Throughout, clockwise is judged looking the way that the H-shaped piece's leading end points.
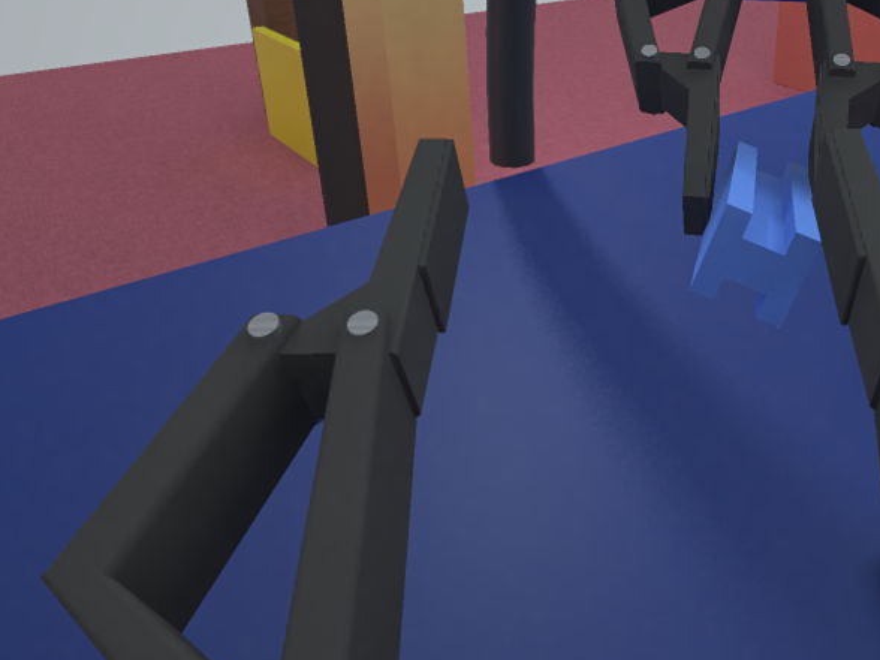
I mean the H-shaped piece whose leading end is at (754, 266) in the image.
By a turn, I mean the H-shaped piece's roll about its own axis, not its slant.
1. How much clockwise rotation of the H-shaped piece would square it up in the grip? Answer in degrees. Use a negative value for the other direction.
18.8
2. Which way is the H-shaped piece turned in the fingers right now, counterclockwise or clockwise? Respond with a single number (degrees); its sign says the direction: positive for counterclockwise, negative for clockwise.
18.8
